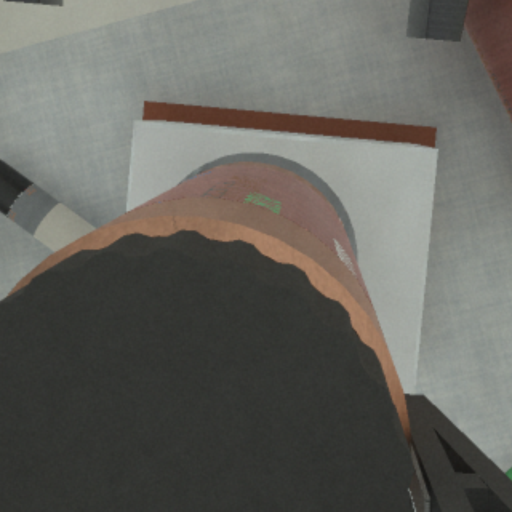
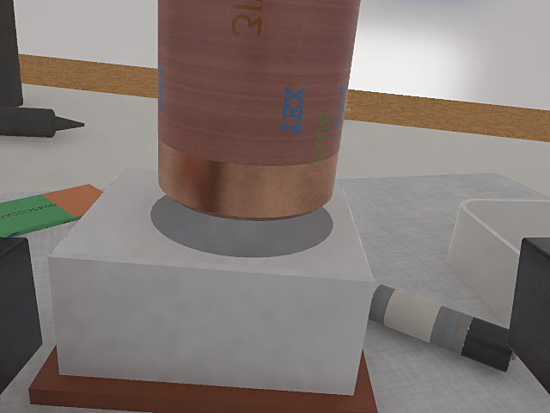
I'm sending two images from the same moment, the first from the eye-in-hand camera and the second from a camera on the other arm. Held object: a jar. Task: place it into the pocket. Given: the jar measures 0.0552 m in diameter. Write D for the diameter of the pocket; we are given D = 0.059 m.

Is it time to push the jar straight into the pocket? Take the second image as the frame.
Yes. It's lined up and straight, so slide it straight in.
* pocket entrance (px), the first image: (252, 256)
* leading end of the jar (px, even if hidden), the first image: (248, 263)
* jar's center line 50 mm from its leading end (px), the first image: (229, 313)
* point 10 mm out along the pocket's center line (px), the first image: (249, 263)
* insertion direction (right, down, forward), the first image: [0.06, -0.01, 1.00]
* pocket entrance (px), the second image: (243, 213)
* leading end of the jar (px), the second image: (246, 187)
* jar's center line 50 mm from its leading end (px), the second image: (258, 21)
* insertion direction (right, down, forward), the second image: [-0.09, 0.92, 0.39]
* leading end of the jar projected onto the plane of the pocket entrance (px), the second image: (244, 213)
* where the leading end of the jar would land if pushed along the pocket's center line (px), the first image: (250, 256)
